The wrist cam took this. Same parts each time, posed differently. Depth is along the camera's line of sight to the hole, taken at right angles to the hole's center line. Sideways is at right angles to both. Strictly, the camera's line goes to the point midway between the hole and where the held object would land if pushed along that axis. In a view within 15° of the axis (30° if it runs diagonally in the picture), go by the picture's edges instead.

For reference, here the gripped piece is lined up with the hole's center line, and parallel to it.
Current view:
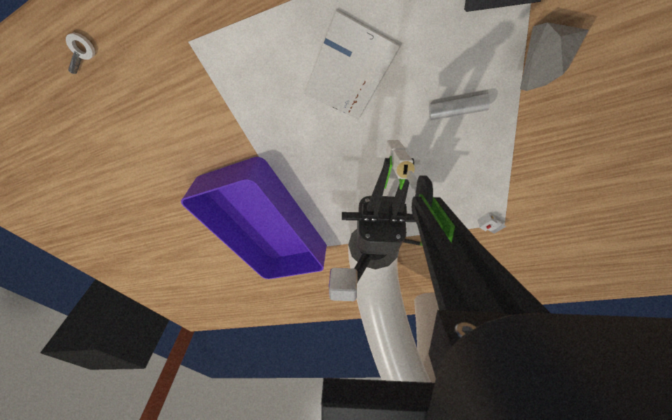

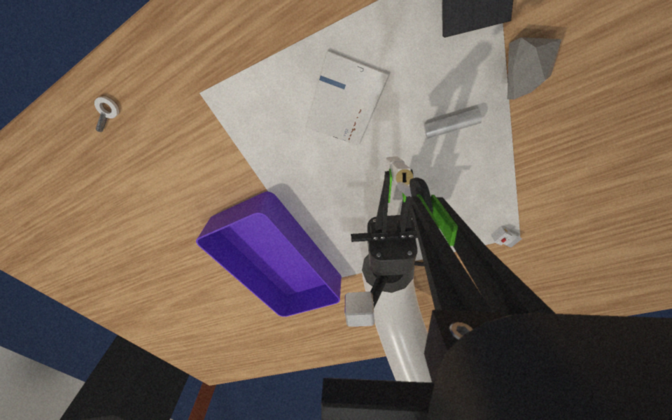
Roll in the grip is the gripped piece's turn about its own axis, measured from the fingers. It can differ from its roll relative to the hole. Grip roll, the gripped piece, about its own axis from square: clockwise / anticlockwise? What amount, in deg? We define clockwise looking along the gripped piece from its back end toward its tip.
anticlockwise, 16 deg
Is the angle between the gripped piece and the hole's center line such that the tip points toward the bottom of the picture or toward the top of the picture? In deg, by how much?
down, 3 deg
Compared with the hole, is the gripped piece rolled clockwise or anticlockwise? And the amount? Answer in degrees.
anticlockwise, 9 deg
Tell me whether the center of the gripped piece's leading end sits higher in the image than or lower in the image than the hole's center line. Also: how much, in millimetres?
lower, 3 mm
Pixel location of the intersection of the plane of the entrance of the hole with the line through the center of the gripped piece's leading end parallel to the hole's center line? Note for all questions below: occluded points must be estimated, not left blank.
[395, 181]

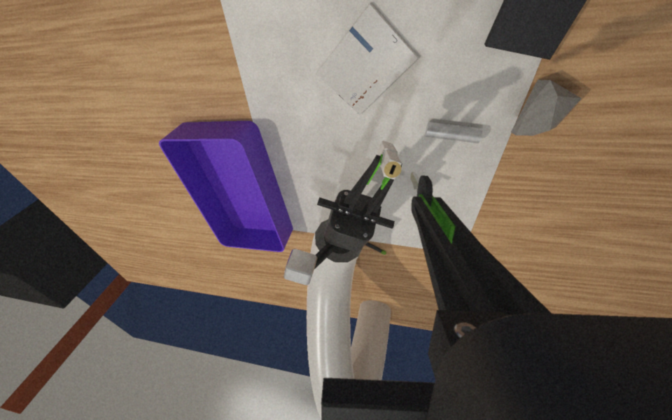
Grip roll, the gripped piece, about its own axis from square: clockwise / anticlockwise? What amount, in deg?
0 deg
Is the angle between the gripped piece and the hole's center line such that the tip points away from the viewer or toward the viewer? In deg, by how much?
away, 1 deg
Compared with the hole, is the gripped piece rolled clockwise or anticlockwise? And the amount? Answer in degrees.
anticlockwise, 17 deg
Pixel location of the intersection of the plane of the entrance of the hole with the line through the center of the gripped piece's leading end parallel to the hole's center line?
[407, 167]

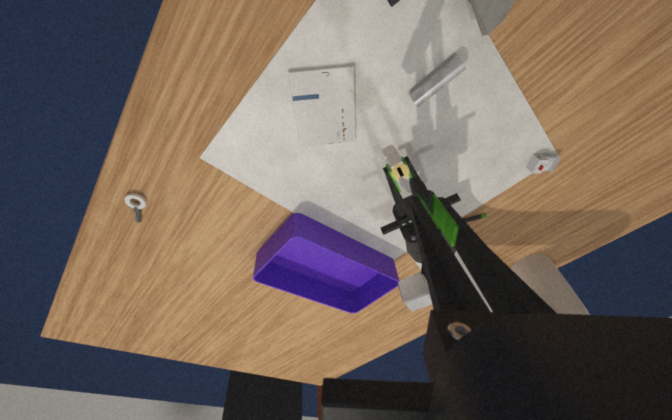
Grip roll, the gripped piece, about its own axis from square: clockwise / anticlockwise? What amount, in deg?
anticlockwise, 20 deg
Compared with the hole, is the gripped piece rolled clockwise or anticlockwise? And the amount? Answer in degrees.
clockwise, 10 deg
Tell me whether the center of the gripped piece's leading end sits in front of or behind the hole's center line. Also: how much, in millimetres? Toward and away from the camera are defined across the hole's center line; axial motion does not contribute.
0 mm
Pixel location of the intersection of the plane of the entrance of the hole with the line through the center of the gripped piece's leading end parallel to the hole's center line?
[397, 173]

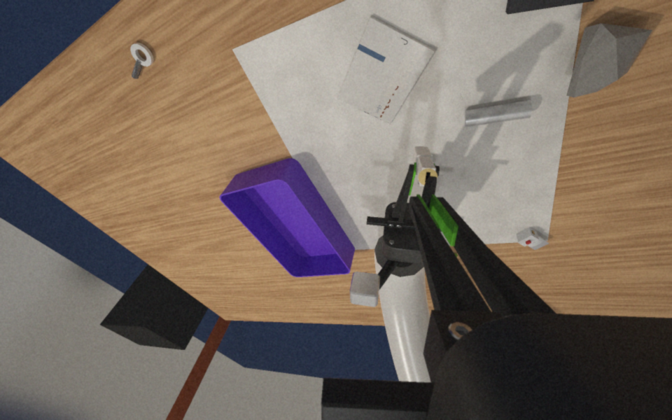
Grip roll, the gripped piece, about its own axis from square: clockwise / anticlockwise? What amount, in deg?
0 deg
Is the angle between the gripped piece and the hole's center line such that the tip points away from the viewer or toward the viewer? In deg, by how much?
away, 9 deg
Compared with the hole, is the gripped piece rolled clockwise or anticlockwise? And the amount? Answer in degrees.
0 deg
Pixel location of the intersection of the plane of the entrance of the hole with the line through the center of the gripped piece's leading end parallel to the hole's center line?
[439, 175]

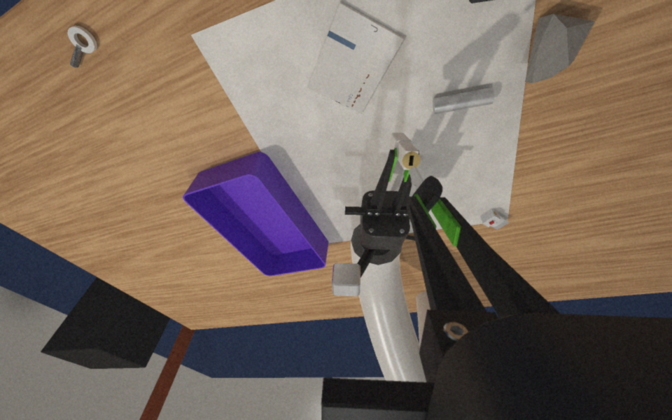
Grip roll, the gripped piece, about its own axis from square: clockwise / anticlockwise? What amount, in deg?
clockwise, 28 deg
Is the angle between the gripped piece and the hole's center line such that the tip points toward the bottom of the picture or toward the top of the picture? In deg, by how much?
up, 4 deg
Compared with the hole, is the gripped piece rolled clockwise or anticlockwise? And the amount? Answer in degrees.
clockwise, 28 deg
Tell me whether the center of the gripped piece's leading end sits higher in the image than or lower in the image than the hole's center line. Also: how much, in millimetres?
lower, 3 mm
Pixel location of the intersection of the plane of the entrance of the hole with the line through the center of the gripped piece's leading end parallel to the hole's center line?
[408, 164]

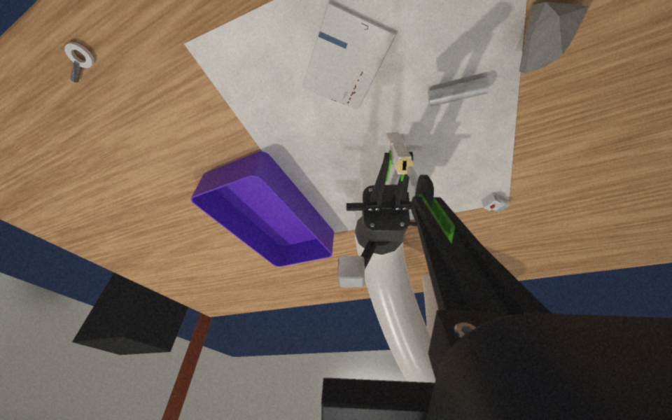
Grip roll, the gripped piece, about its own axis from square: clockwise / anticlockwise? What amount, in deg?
clockwise, 2 deg
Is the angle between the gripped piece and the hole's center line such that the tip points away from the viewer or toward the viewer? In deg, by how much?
0 deg
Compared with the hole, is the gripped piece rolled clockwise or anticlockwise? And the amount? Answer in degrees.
clockwise, 5 deg
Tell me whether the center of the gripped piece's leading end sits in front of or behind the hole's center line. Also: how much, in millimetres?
in front, 4 mm
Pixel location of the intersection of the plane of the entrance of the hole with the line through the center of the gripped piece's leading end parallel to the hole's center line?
[404, 160]

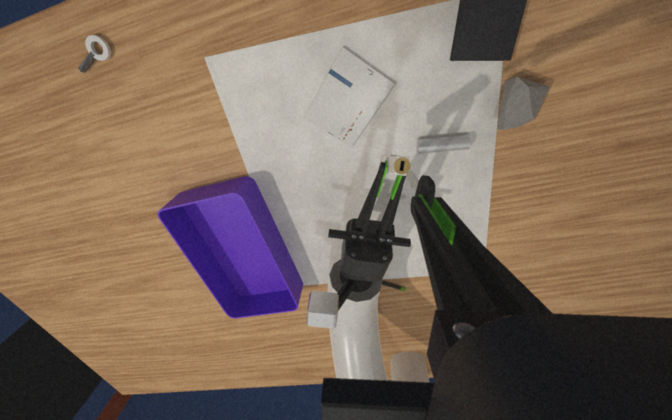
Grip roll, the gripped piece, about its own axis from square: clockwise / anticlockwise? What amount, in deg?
clockwise, 7 deg
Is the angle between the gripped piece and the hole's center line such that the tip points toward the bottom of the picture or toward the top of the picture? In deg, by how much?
up, 14 deg
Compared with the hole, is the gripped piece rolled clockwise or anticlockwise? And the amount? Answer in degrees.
0 deg
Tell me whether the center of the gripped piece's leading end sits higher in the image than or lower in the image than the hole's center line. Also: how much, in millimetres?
lower, 5 mm
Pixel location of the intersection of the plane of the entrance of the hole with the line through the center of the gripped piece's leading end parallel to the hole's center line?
[401, 172]
